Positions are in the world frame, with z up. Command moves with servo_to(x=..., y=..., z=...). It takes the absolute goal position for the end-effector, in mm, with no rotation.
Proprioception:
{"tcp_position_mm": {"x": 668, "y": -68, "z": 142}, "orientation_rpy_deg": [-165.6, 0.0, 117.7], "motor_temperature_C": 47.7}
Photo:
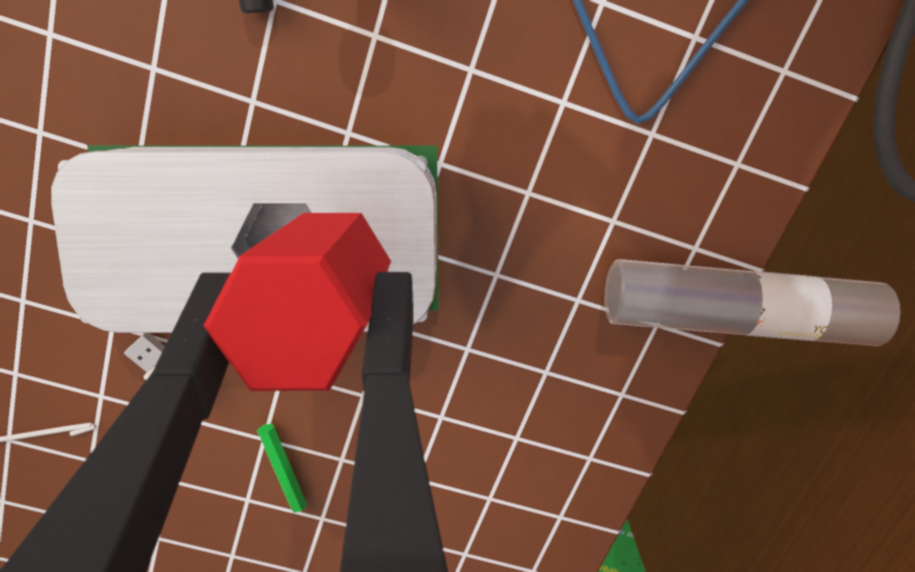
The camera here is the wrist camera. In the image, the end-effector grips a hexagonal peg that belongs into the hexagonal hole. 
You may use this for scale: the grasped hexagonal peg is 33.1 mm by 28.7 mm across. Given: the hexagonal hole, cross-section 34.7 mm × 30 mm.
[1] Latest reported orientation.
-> [-165.6, 0.0, 117.7]
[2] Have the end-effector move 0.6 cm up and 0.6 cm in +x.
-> servo_to(x=674, y=-68, z=148)
